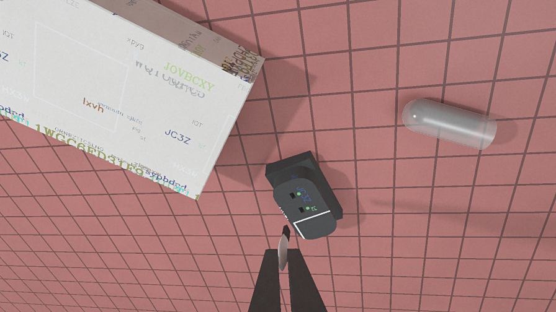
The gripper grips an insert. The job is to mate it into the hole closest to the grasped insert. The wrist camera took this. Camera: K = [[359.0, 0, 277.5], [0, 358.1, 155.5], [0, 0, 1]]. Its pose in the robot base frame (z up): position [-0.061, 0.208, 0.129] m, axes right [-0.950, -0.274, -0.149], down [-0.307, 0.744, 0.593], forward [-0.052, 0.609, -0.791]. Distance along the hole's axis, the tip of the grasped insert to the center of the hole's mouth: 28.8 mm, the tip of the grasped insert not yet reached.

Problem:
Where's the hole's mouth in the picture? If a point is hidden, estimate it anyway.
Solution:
(292, 195)
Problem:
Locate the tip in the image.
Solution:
(287, 228)
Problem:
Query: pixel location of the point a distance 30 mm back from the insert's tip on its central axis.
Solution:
(282, 256)
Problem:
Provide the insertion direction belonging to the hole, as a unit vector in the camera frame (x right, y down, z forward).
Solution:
[0.04, -0.55, 0.83]
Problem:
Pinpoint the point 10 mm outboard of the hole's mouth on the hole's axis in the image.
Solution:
(292, 207)
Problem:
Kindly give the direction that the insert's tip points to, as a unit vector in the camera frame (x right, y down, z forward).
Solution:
[0.09, -0.22, 0.97]
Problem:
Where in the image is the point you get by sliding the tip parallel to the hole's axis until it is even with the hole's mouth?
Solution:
(288, 192)
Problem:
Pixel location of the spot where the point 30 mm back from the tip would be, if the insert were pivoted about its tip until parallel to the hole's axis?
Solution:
(285, 276)
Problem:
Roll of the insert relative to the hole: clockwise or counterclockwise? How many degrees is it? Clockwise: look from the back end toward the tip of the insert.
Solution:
Hard to tell from this view: somewhere between 11 deg clockwise and 33 deg counterclockwise. A closer look or another angle would help.
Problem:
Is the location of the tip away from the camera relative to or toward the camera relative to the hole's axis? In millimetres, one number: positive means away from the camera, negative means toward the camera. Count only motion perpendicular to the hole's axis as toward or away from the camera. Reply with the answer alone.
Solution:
-2.0
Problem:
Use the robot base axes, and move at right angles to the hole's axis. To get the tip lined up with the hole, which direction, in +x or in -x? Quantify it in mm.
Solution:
-x, 3.1 mm
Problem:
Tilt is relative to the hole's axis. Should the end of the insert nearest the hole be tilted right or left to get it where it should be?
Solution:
left
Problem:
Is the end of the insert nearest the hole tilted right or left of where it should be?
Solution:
right
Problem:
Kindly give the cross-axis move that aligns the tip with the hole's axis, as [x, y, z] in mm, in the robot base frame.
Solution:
[-3.1, 1.2, -0.2]
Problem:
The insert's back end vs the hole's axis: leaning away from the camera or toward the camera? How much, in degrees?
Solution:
Toward, 21 deg
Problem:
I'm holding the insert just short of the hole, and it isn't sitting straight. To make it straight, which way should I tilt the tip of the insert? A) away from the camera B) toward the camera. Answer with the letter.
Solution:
B
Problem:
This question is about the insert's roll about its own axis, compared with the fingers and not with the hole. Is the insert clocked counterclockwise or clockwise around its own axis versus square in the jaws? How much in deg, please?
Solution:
Unclear from this view: somewhere between 8 deg clockwise and 36 deg counterclockwise. A closer look or another angle would help.
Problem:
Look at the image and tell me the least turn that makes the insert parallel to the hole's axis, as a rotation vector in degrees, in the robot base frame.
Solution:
[-19, -9, -2]
